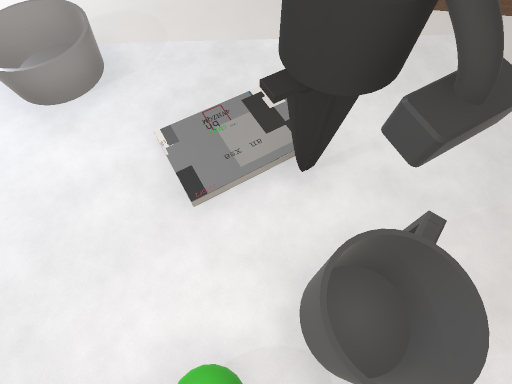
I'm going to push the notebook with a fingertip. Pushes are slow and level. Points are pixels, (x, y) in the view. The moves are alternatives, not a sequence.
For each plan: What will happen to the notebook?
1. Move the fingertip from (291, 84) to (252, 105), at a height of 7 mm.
It slides, and turns counterclockwise by about 10° (seen from above).
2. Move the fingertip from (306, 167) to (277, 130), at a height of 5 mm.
It slides, and turns counterclockwise by about 20° (seen from above).
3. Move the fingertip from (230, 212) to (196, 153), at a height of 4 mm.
It slides, and turns clockwise by about 30° (seen from above).
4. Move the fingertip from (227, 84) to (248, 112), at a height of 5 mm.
It slides, and turns clockwise by about 10° (seen from above).
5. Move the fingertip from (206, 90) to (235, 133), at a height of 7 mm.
It slides along with almost no turn.
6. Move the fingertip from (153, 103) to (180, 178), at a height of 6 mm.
It slides, and turns counterclockwise by about 30° (seen from above).
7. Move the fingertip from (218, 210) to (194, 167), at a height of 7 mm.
It slides, and turns clockwise by about 20° (seen from above).
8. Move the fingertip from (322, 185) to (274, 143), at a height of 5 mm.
It slides, and turns counterclockwise by about 5° (seen from above).
